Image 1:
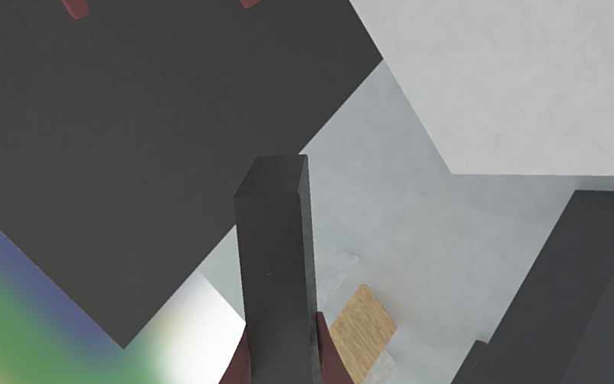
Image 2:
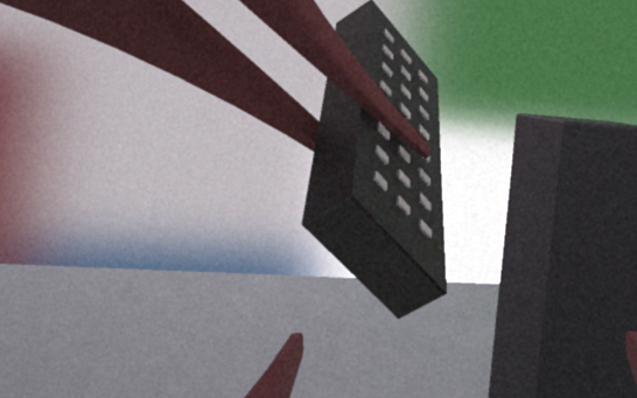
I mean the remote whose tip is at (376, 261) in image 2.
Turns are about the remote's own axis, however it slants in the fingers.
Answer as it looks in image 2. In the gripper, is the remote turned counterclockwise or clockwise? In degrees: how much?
Clockwise, 4.9 deg
